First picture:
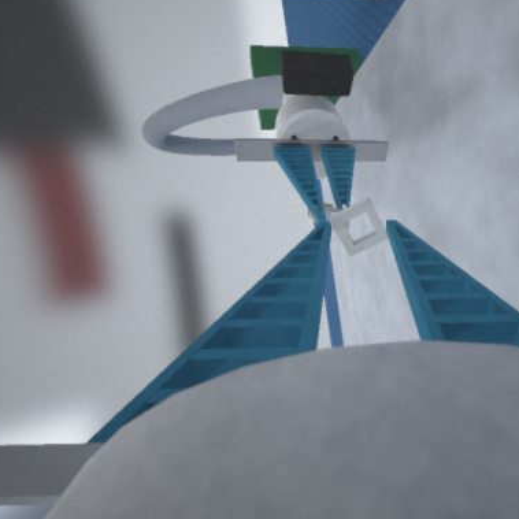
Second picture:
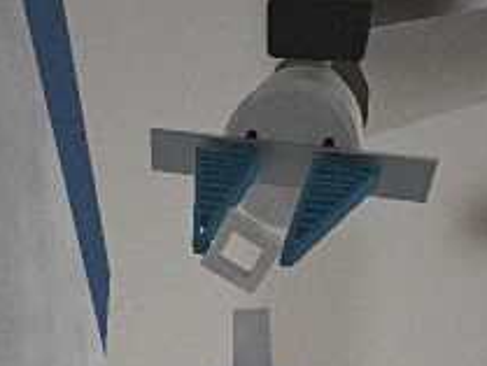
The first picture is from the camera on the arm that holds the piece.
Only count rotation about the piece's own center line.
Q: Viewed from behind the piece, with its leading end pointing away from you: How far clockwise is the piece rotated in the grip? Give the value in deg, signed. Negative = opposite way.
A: -26

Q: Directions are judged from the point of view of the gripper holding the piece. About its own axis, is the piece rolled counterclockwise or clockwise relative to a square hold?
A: counterclockwise

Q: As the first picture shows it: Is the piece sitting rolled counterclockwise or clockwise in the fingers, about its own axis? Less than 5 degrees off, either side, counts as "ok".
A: counterclockwise

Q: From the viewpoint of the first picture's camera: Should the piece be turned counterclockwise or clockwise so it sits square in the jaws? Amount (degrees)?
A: clockwise, 26 degrees
